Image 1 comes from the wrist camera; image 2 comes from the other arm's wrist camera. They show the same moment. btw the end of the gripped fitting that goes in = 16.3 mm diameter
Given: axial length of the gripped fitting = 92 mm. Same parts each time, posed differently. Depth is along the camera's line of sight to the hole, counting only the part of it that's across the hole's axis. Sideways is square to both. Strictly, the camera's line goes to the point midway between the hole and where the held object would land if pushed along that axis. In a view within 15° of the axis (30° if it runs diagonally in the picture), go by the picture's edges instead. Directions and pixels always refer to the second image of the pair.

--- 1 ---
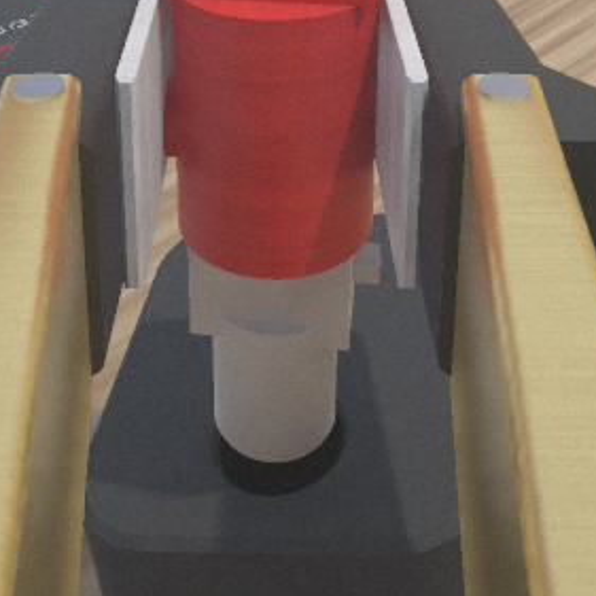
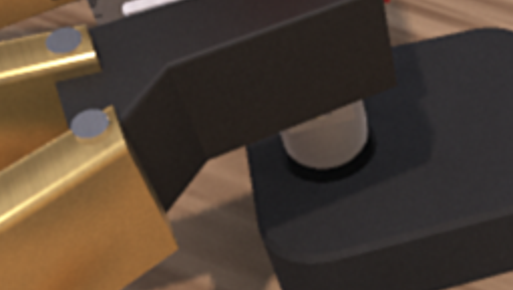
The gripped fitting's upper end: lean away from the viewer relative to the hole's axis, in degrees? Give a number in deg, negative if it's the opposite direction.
-9
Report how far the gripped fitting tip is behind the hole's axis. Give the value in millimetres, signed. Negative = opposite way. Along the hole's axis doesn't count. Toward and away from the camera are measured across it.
0.0
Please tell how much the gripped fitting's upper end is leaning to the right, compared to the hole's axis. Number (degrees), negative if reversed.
1
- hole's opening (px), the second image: (329, 147)

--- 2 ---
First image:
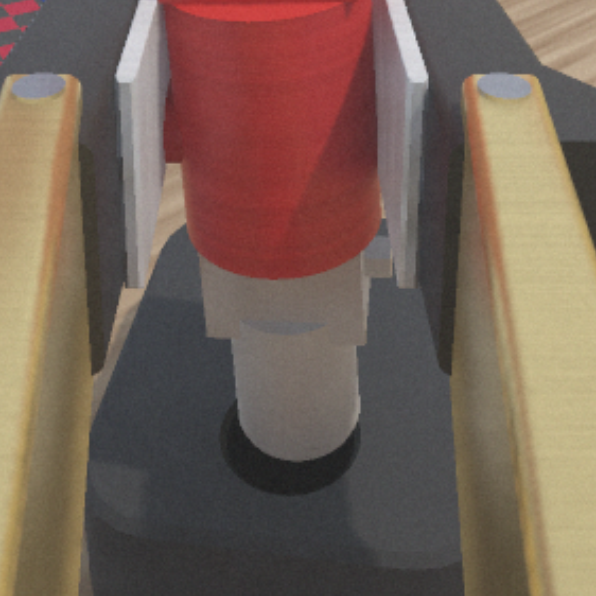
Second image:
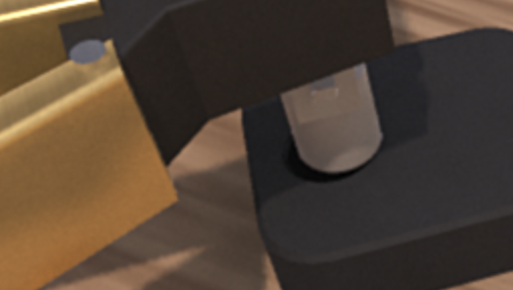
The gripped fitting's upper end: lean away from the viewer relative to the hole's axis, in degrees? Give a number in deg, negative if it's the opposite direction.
2
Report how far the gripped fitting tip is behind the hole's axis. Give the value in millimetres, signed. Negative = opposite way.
-1.0
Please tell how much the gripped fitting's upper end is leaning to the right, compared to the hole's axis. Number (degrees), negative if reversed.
0
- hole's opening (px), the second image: (329, 147)

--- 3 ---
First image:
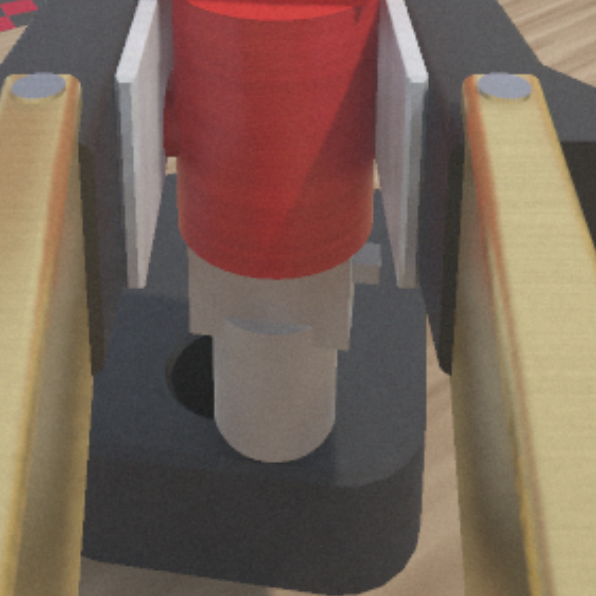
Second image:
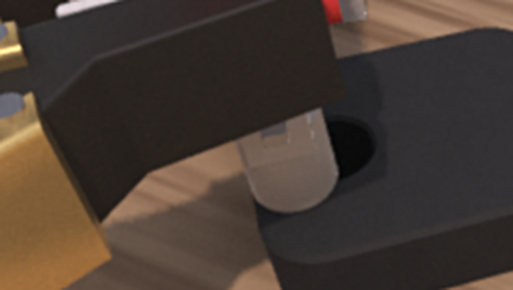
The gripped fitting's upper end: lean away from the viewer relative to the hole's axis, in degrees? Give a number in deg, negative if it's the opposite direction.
0
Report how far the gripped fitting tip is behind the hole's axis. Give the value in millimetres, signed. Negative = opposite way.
-7.1
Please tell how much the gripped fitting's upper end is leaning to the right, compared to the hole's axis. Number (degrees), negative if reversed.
0
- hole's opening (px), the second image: (329, 147)

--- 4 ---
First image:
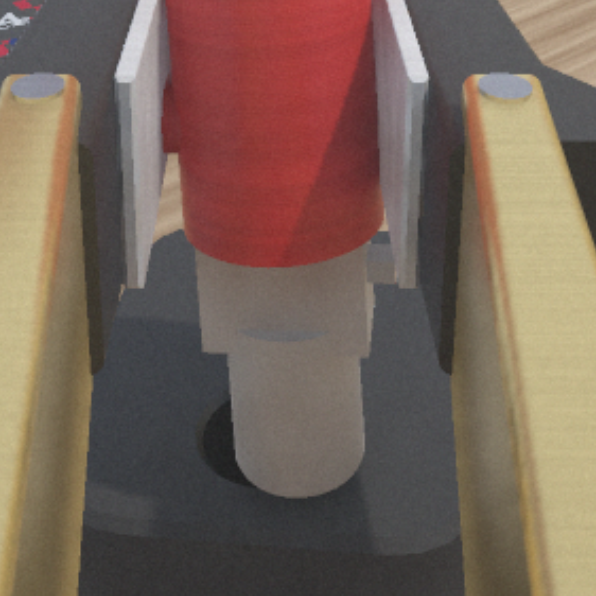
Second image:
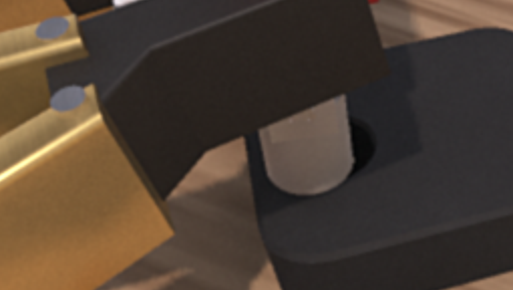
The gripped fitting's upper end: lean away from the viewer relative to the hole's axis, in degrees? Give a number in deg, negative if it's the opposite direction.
2
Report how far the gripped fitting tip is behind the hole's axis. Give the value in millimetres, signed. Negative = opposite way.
-4.5
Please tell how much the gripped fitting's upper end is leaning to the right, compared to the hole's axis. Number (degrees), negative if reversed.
5
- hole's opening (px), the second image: (329, 147)

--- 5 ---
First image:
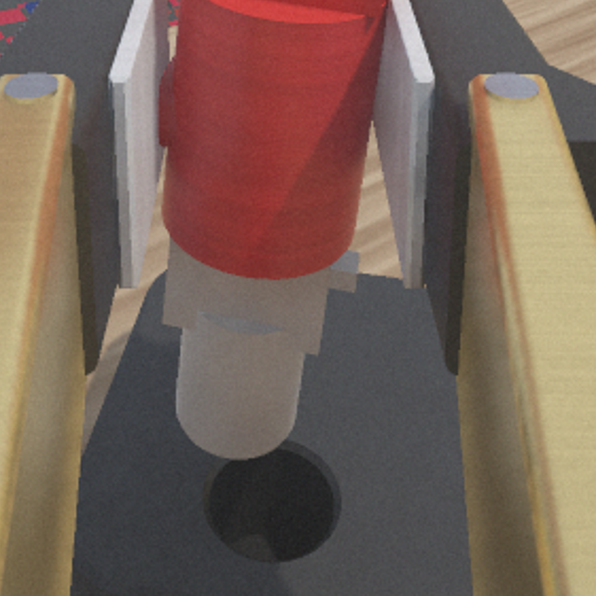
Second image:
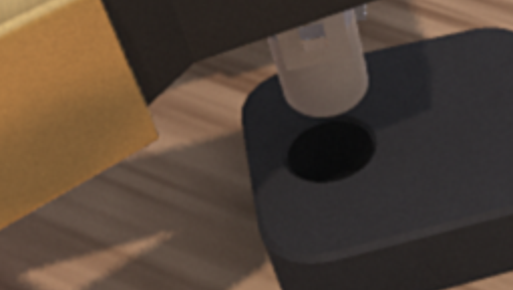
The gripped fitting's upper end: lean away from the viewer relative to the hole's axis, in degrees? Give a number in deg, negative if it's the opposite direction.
-4
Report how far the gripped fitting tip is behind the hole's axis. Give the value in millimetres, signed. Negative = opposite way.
5.7
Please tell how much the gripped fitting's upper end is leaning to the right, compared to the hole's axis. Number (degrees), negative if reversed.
0
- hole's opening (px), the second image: (329, 147)

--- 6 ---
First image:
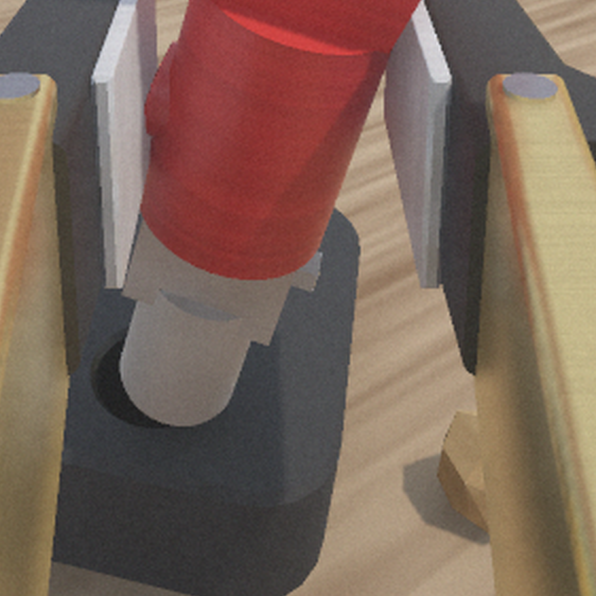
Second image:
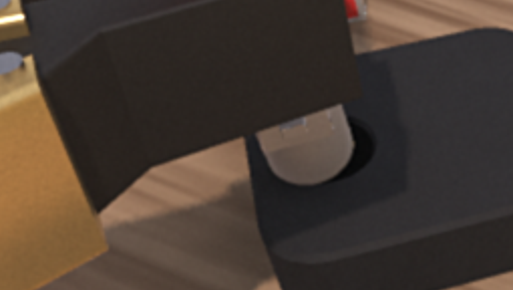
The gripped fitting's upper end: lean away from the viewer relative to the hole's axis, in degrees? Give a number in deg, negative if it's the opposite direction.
-9
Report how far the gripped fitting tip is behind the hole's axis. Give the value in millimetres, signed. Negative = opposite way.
-3.4
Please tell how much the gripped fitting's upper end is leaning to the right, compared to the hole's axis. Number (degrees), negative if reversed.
-2
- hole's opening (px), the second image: (329, 147)
